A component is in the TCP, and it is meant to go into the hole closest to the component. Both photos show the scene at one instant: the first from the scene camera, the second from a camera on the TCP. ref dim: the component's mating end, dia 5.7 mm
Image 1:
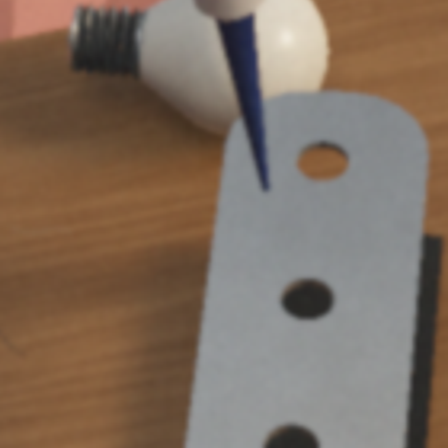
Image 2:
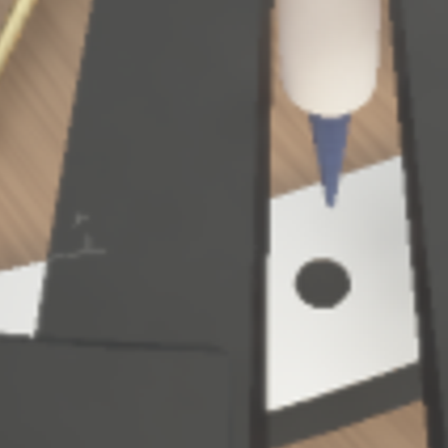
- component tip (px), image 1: x=265, y=188
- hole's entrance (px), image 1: x=307, y=299
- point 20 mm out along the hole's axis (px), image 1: x=309, y=206
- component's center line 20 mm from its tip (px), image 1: x=246, y=82
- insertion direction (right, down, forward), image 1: [0.09, 0.60, 0.80]
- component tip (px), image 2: x=330, y=204
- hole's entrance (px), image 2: x=322, y=283
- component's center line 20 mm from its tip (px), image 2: x=329, y=139
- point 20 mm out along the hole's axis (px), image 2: x=319, y=255
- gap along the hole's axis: 18.7 mm
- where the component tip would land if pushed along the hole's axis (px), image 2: x=332, y=235
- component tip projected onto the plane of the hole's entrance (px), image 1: x=265, y=275
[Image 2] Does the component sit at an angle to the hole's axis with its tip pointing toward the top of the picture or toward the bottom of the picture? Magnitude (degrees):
9° down
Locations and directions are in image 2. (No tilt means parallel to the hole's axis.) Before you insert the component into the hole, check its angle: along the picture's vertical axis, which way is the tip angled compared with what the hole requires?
Down
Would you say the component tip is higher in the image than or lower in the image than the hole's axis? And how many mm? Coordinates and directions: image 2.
7.3 mm higher
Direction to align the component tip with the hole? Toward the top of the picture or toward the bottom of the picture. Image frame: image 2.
down
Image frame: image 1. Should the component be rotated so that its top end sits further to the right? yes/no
yes
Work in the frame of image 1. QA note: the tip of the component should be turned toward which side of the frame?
Left
